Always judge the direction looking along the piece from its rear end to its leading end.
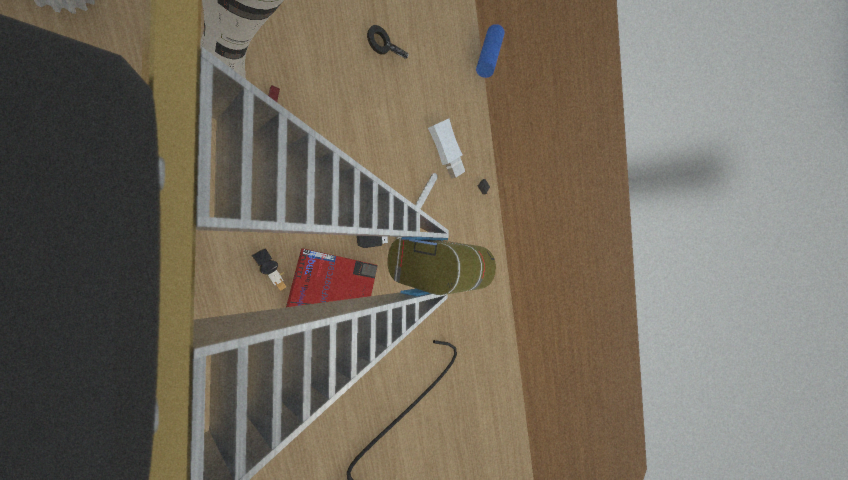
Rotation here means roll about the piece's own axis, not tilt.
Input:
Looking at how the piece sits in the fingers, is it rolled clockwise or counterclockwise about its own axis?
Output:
Clockwise
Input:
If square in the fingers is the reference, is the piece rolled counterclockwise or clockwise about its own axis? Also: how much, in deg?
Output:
Clockwise, 6.5°
